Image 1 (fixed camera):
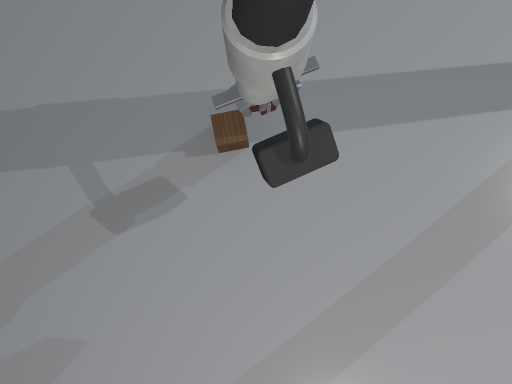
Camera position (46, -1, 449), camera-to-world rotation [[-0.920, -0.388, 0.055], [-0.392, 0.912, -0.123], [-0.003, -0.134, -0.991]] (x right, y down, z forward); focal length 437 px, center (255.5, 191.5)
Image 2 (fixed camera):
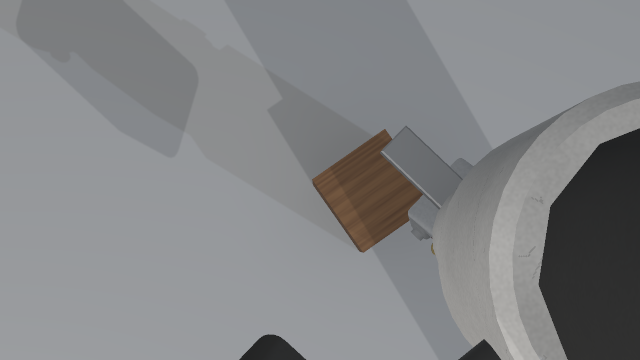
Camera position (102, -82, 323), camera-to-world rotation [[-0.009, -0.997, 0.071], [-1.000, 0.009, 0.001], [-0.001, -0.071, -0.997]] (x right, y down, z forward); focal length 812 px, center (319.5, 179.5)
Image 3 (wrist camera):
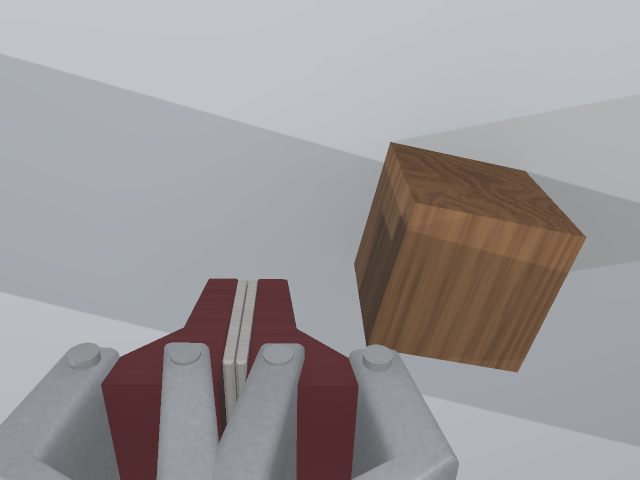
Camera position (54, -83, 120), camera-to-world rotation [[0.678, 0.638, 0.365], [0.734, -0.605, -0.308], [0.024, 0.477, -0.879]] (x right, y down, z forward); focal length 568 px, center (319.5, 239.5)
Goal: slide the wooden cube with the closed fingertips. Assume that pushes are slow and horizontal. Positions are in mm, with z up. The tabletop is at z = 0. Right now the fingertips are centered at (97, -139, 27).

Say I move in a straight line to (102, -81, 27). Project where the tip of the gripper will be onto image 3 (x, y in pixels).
(499, 152)

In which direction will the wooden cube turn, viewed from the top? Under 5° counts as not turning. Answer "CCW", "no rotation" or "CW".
CW
